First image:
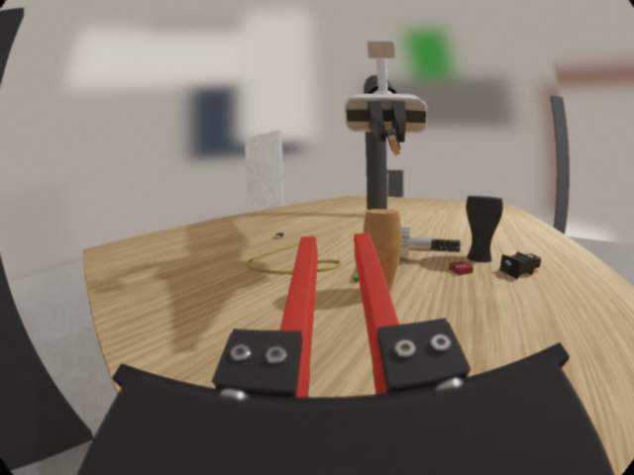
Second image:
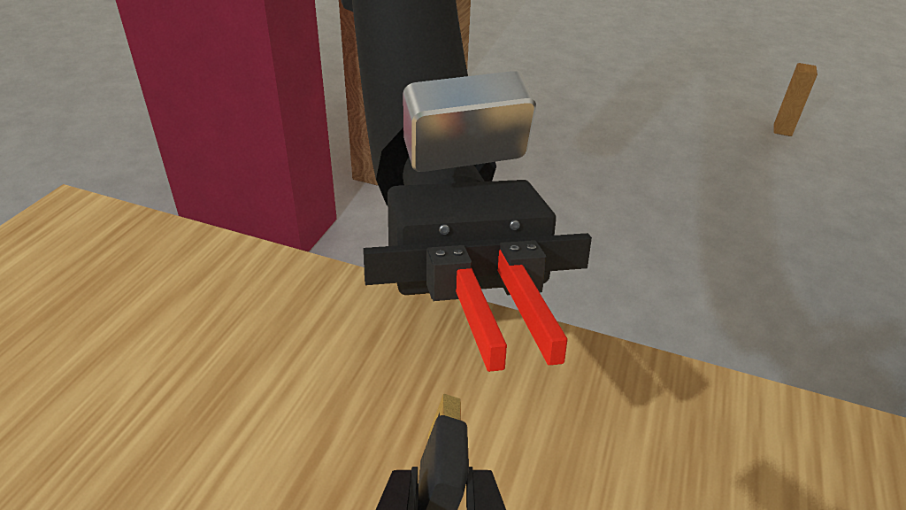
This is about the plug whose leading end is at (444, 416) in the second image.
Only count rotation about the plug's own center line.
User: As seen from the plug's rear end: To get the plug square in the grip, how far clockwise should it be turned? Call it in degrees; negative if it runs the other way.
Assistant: -19
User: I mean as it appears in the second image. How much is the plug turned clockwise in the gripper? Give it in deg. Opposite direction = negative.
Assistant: 19
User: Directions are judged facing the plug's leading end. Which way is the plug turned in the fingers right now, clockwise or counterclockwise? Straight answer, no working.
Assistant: counterclockwise
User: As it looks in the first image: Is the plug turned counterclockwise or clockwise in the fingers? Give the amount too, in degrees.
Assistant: counterclockwise, 19 deg
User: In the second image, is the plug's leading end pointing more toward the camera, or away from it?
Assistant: away
